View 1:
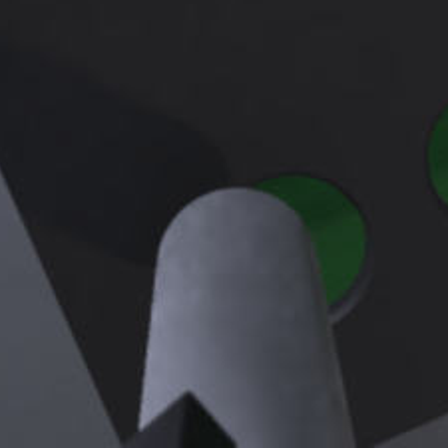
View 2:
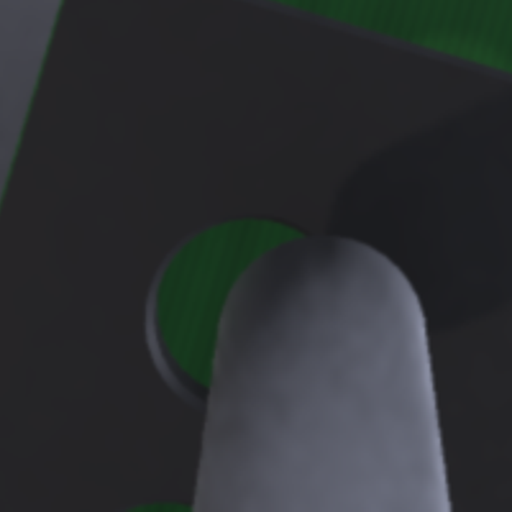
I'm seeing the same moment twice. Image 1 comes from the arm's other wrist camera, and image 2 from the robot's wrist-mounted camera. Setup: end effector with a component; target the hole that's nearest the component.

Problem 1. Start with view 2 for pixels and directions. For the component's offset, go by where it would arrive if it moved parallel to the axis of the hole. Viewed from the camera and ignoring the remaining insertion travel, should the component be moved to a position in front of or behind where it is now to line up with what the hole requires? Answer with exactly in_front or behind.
behind
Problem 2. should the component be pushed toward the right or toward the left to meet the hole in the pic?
toward the left
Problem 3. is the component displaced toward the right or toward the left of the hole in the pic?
toward the right
